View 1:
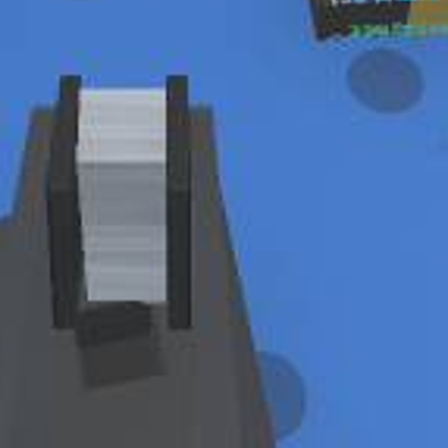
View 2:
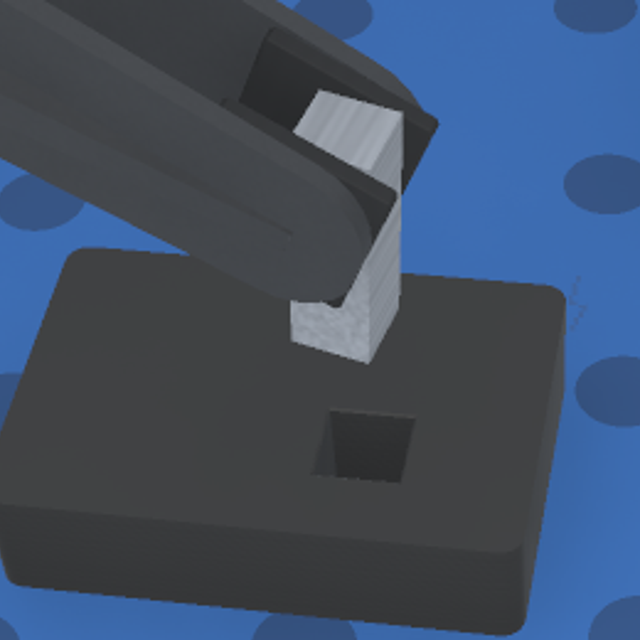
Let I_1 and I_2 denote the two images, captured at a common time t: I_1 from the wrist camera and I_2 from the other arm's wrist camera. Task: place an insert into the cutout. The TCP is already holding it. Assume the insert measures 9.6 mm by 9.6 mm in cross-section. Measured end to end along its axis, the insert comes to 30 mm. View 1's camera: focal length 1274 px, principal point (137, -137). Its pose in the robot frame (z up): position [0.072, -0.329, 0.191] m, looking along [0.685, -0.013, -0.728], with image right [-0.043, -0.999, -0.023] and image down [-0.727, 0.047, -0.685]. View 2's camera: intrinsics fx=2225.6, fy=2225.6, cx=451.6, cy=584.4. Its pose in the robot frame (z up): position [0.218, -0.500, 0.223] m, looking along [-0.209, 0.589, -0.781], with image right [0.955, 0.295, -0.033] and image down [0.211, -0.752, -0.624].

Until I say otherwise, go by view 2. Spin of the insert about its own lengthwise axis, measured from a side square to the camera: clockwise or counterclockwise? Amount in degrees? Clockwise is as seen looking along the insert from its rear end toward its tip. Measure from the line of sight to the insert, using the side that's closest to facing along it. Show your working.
Across its tip, its midline runs from (307, 312) to (384, 335)
Square to the camera, that would run from (304, 324) to (387, 324)
So it's rolled about 22° clockwise
Final answer: 22° clockwise
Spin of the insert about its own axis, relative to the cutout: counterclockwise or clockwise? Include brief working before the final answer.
Across its tip, its midline runs from (307, 312) to (384, 335)
Matched to the cutout, that would run from (305, 318) to (386, 329)
So it's rolled about 11° clockwise
Final answer: clockwise
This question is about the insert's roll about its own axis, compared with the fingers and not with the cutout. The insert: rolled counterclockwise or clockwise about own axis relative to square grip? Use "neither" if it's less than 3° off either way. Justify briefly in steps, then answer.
Across its tip, its midline runs from (307, 312) to (384, 335)
Square in the fingers, that would run from (307, 312) to (384, 335)
So it's rolled about 0°
Final answer: neither
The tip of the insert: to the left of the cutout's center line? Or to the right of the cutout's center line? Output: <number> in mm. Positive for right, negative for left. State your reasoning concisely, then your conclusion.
Tip at (345, 324), cutout at (364, 444)
Gap along the axis ≈ 23.0 mm
Pushed straight in, it lands at (358, 456)
Its miss has a component of 6.6 px left
Scale that way ≈ 8.0 px/mm
Offset = 6.6 / 8.0 = 0.8 mm
Final answer: -0.8
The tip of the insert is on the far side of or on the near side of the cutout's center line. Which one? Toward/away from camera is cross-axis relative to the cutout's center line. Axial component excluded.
near side
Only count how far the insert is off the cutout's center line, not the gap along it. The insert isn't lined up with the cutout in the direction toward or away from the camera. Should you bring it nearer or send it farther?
Farther
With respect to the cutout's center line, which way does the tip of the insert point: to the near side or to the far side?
far side
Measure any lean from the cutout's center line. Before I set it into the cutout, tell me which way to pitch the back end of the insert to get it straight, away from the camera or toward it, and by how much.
Away from the camera by 2°
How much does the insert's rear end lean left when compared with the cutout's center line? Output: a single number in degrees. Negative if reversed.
-4
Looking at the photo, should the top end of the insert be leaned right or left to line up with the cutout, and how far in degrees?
Left, 4°
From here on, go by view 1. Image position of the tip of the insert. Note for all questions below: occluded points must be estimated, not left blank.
(127, 265)
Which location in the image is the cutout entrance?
(118, 341)
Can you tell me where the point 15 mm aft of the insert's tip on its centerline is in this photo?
(125, 199)
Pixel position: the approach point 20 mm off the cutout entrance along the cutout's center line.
(112, 276)
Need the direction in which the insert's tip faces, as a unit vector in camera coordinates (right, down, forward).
[0.01, 0.74, 0.68]
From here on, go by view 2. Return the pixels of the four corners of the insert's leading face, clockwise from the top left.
(323, 285), (399, 307), (368, 363), (291, 340)
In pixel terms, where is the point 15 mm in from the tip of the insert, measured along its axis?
(345, 230)
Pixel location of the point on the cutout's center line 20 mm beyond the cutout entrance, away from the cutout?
(353, 331)
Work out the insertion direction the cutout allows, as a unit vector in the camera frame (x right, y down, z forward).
[0.03, 0.62, 0.78]
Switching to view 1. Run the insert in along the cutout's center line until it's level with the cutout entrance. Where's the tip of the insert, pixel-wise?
(132, 341)
